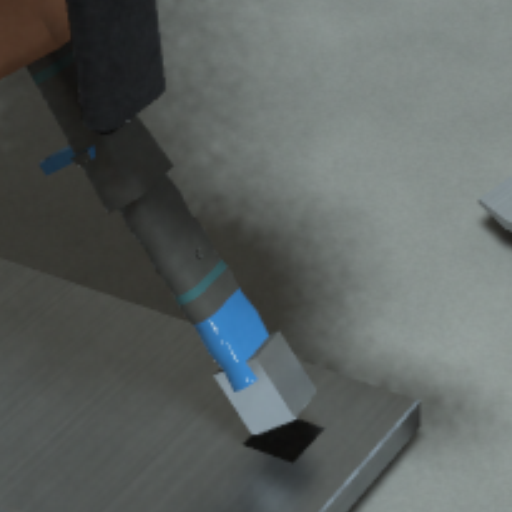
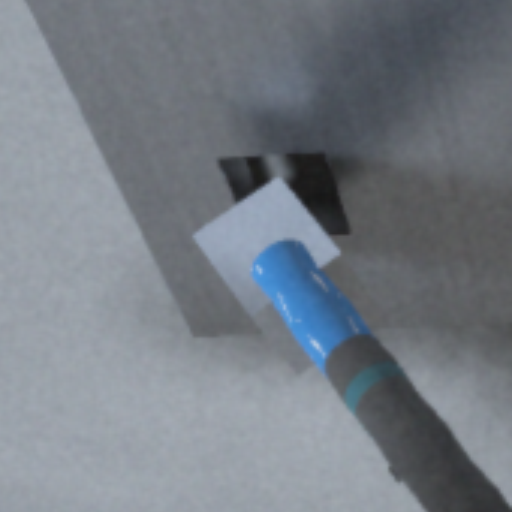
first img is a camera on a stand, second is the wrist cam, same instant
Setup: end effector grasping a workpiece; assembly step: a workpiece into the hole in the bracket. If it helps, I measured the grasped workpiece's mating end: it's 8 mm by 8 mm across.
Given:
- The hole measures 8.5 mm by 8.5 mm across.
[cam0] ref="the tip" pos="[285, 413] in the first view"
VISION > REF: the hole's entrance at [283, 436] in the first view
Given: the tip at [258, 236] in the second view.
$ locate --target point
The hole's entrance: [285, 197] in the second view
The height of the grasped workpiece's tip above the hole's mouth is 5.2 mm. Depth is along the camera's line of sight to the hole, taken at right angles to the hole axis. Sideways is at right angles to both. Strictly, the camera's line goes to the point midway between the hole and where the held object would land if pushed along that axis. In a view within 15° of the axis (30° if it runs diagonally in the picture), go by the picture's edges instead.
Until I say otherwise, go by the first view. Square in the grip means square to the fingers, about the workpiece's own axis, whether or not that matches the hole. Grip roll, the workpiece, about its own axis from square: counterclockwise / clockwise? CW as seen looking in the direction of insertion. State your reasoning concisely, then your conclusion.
Across its tip, its midline runs from [264, 422] to [307, 405]
Square in the fingers, that would run from [267, 419] to [304, 408]
So it's rolled about 12° counterclockwise
So: Counterclockwise

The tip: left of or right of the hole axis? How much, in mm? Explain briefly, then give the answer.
Tip at [285, 413], hole at [283, 436]
Gap along the axis ≈ 5.2 mm
Pushed straight in, it lands at [287, 441]
Its miss has a component of 3.7 px right
Scale that way ≈ 6.93 px/mm
Offset = 3.7 / 6.93 = 0.5 mm
So: 0.5 mm right

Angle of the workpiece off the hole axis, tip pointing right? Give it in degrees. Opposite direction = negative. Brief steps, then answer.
Tip at [285, 413]
50 mm back along its center line: [97, 120]
If it were straight, that would be at [265, 117]
The difference has a component of 173.3 px left
At about 7.55 px/mm, that's 173.3 / 7.55 = 23.0 mm
Its tail end leans asin(23.0 / 50) = 27° that way, so its tip points right
So: 27

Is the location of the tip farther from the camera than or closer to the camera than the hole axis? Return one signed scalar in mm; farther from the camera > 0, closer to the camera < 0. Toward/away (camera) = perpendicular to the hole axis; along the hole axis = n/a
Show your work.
The first view: tip at [285, 413], hole at [283, 436]
The second view: tip at [258, 236], hole at [285, 197]
Let g be the gap along the axis, d the offset away from the first view's camera, and s the offset to the right in the first view
s ≈ 0.5 mm
In the first view it looks 3.2 mm out along the axis: 0.76 g + 0.65 d = 3.2
In the second view it looks -1.4 mm across the axis (right is positive): 0.86 d - 0.51 s = -1.4
Solving: g = 5.3 mm, d = -1.3 mm
So: -1.3

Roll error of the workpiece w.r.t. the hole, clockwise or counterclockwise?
Counterclockwise

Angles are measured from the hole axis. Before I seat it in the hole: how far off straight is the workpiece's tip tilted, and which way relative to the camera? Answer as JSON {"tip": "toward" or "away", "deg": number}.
{"tip": "toward", "deg": 22}

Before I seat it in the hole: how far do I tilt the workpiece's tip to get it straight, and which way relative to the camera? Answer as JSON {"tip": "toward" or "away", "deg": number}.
{"tip": "away", "deg": 22}
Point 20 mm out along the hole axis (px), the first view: [275, 327]
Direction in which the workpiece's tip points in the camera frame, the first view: [0.50, 0.84, 0.23]
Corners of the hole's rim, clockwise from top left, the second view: [217, 159], [324, 153], [349, 232], [249, 237]
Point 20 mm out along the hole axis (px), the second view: [243, 385]
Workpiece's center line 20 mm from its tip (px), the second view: [377, 392]
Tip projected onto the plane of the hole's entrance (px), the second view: [269, 191]
